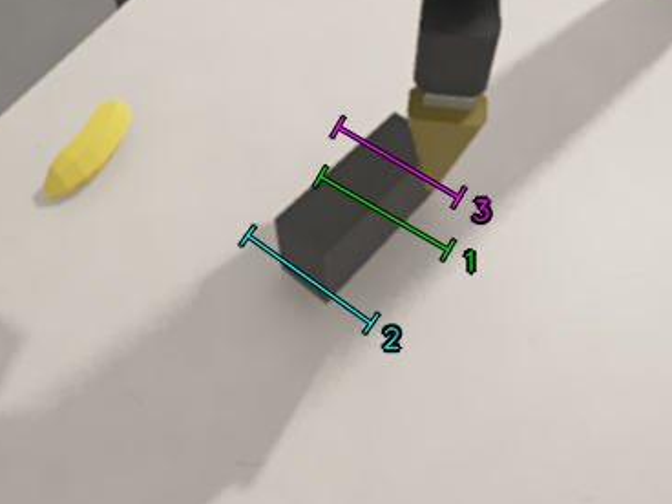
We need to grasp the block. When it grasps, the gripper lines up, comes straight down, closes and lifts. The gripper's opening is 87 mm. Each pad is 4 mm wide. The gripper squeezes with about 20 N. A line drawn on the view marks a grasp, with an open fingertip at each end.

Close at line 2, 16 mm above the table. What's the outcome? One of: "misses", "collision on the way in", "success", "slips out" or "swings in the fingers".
success
